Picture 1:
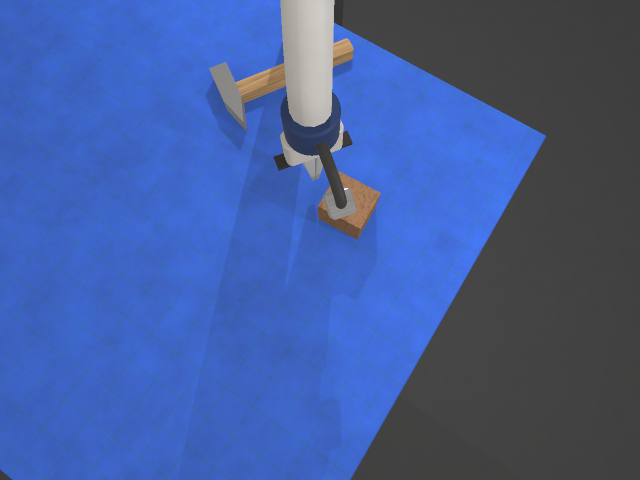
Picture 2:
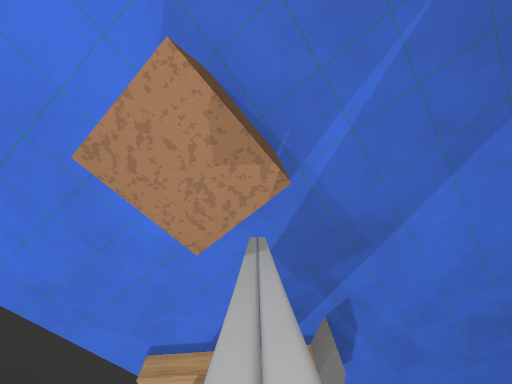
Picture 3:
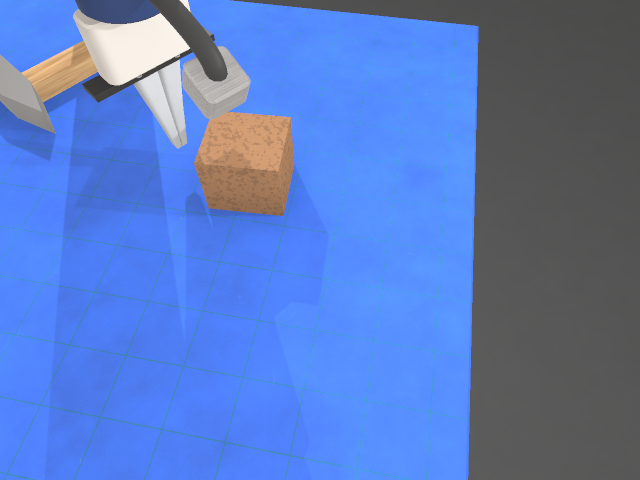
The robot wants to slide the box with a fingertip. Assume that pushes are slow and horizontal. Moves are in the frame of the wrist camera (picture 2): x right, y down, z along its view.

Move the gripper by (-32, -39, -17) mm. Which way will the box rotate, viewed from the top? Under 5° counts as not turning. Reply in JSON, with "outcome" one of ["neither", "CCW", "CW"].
{"outcome": "CW"}

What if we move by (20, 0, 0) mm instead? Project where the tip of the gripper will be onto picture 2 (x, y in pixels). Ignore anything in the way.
(284, 241)

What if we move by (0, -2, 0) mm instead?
(257, 238)

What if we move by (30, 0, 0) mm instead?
(299, 241)

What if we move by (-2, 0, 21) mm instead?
(254, 235)

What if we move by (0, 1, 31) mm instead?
(256, 234)
